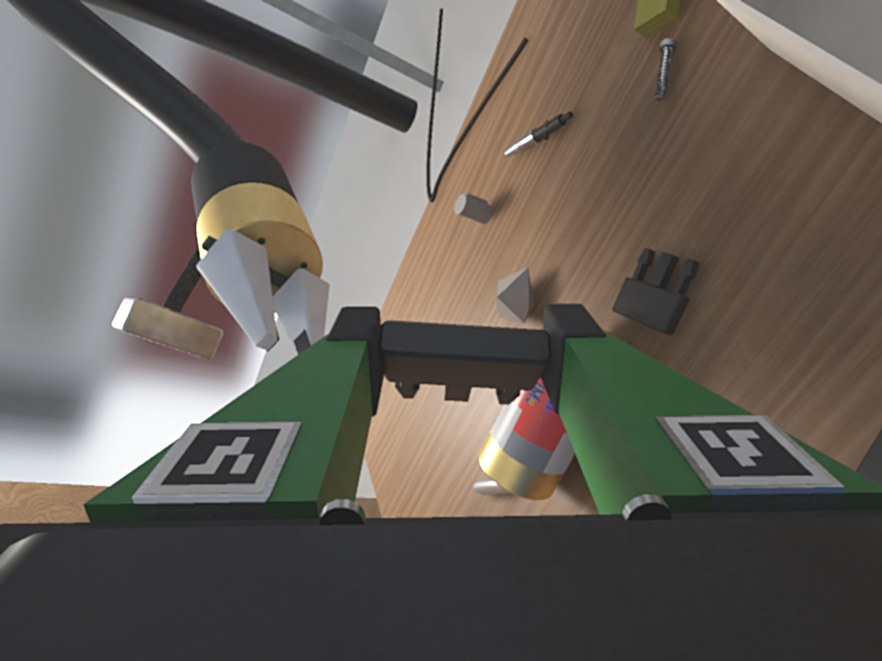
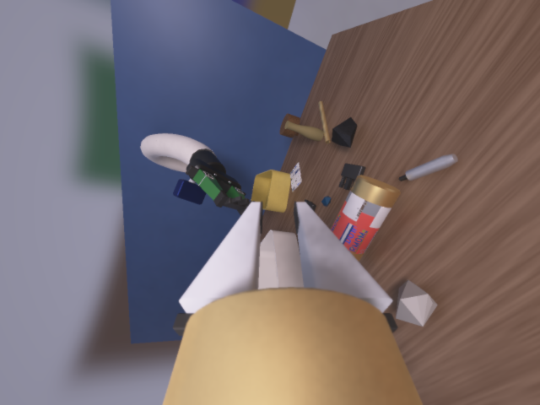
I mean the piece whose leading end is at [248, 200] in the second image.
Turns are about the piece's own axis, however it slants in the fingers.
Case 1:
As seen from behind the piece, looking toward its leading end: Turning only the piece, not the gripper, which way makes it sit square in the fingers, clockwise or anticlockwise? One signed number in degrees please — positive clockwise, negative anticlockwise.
-4
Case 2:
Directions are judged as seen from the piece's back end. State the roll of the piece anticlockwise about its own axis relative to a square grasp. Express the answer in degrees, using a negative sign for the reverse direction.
-4
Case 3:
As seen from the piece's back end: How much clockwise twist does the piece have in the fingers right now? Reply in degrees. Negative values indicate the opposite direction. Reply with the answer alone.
4
